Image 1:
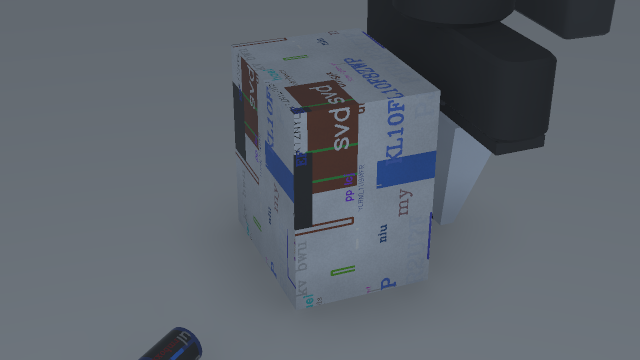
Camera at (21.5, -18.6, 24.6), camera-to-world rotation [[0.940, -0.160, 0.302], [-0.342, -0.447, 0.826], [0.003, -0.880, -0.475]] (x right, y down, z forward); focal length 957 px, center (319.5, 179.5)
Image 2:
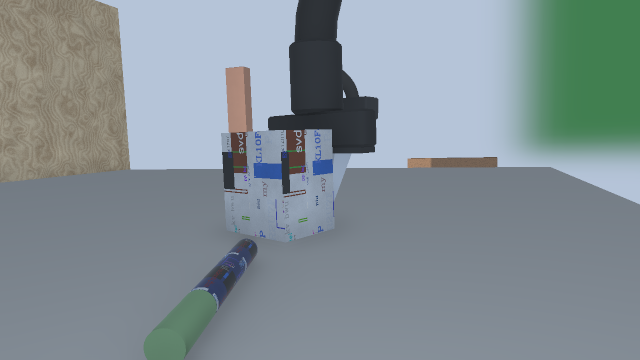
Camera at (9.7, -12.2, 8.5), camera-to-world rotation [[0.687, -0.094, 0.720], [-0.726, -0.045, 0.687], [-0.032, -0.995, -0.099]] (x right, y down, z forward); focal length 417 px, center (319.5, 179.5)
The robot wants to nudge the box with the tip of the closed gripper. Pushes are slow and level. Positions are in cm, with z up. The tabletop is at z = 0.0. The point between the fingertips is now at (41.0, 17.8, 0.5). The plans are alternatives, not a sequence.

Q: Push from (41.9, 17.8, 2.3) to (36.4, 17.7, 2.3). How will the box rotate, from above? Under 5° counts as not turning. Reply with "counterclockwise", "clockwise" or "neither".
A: neither

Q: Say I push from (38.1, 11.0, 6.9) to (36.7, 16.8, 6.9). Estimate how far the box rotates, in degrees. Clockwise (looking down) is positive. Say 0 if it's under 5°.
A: -17

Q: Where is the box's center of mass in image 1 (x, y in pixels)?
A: (329, 162)
